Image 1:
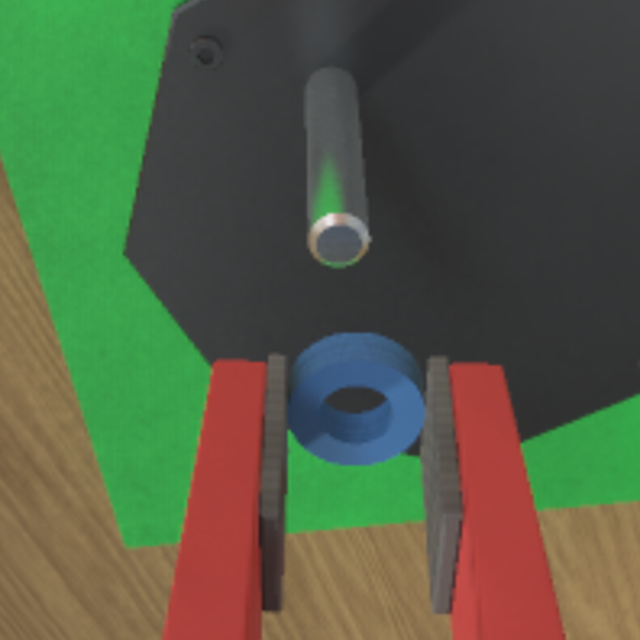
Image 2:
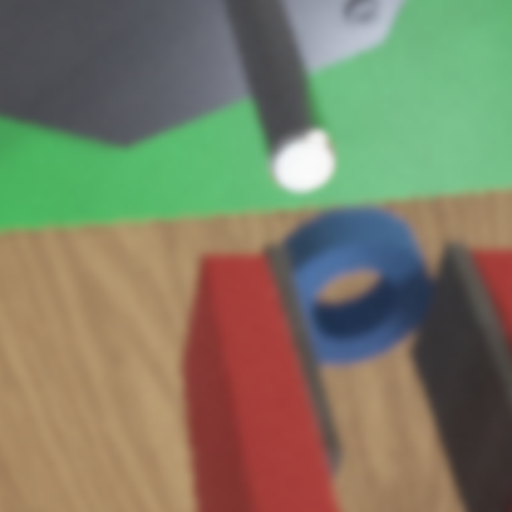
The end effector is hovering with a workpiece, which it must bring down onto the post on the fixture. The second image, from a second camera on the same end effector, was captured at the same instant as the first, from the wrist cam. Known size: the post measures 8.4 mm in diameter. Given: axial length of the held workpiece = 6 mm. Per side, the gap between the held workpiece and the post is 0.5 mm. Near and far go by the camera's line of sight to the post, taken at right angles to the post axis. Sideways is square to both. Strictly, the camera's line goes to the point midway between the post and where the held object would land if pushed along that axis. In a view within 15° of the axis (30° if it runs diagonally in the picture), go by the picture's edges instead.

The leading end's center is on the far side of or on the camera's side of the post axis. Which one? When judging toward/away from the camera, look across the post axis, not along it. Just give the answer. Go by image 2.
camera's side
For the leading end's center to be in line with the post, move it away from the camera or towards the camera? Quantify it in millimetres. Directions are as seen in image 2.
away, 5.6 mm
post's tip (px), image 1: (339, 244)
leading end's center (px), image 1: (355, 385)
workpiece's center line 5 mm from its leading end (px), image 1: (356, 410)
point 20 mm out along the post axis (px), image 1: (343, 329)
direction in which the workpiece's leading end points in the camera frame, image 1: [0.00, -0.71, 0.70]
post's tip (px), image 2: (304, 166)
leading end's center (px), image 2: (341, 268)
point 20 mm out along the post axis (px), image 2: (336, 279)
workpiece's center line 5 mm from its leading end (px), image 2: (352, 300)
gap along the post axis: 24.2 mm
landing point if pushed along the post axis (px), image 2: (299, 129)
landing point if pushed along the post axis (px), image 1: (349, 278)
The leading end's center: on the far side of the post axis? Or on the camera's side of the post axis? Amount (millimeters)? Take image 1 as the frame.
far side, 5.6 mm
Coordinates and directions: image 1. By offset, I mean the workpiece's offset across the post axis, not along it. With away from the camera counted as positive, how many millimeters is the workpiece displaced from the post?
5.6 mm
